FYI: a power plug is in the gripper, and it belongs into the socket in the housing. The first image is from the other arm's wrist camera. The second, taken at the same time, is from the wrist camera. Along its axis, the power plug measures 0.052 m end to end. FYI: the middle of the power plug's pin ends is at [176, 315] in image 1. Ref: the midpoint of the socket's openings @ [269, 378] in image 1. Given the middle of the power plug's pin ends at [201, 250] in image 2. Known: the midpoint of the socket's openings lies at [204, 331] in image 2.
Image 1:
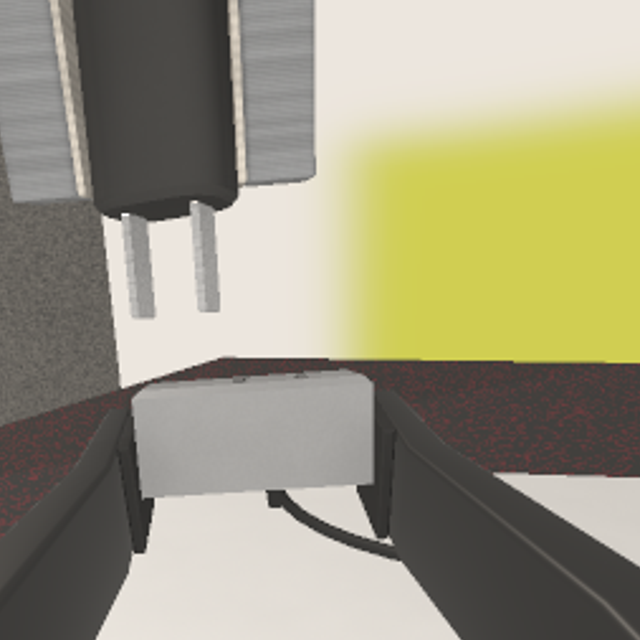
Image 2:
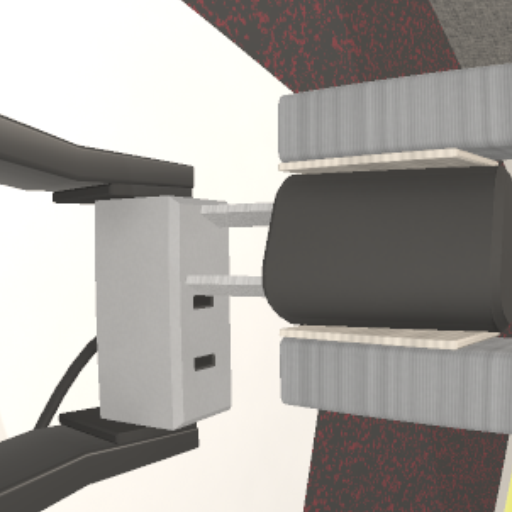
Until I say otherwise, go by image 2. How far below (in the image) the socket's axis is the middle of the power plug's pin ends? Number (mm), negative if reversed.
-15
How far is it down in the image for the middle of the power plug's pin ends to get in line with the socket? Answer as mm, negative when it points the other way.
+15
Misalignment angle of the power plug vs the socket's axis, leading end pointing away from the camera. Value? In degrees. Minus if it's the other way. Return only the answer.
-1
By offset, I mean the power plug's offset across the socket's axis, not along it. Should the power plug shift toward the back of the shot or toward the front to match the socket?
Toward the back
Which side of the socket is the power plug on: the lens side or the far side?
the lens side
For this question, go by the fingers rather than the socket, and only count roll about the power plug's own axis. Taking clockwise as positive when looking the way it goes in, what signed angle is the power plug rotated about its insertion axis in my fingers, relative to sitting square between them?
21°
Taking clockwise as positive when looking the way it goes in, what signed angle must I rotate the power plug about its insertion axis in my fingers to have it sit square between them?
-21°
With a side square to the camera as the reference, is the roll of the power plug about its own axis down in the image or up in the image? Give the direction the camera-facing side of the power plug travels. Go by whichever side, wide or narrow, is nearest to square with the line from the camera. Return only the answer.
Up
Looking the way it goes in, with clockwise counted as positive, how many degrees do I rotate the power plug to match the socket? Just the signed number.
-21
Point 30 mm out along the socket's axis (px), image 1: [262, 223]
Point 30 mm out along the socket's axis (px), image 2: [337, 339]
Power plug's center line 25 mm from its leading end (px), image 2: [335, 249]
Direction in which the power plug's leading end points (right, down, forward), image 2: [-0.91, -0.01, 0.42]
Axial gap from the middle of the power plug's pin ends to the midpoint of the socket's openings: 13 mm
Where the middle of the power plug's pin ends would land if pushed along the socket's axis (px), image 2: [142, 251]
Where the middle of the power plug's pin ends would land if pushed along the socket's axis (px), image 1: [182, 392]
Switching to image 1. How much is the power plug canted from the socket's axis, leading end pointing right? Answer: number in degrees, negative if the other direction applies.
0
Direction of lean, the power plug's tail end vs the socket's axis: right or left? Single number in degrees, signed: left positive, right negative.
0
